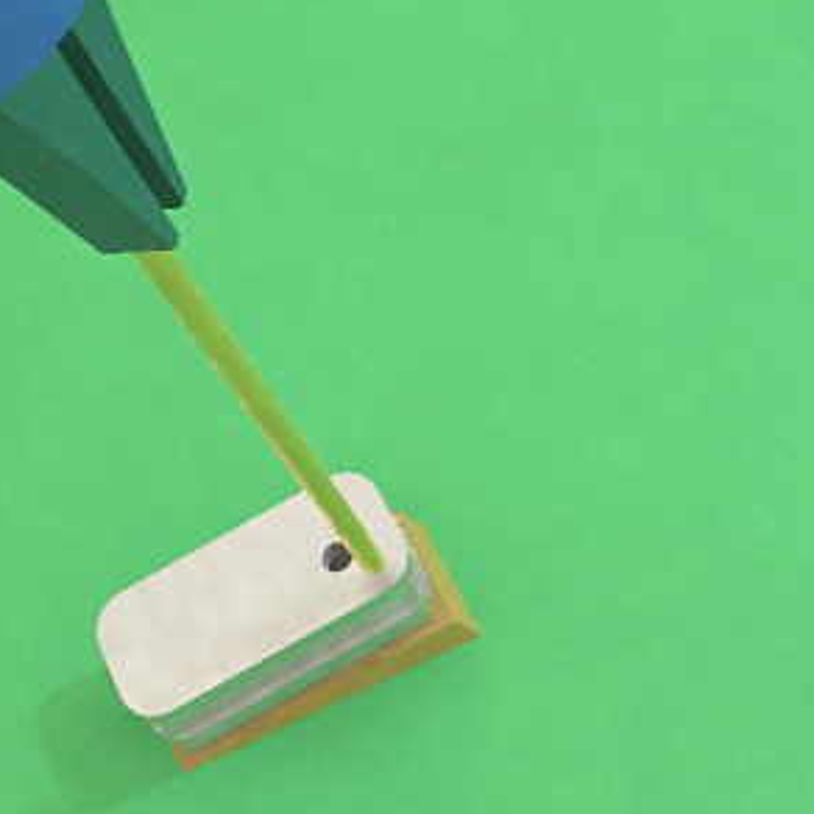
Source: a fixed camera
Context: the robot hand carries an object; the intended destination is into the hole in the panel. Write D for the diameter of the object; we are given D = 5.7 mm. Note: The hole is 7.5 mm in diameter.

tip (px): [373, 562]
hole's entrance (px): [337, 556]
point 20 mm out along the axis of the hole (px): [310, 520]
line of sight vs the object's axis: 29 deg
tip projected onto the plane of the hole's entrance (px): [379, 571]
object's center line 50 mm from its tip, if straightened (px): [303, 465]

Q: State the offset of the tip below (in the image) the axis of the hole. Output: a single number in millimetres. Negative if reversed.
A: +4.5

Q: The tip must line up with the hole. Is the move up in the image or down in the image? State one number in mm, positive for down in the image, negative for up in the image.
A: -4.5

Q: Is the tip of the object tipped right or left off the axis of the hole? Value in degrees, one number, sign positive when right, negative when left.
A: 0
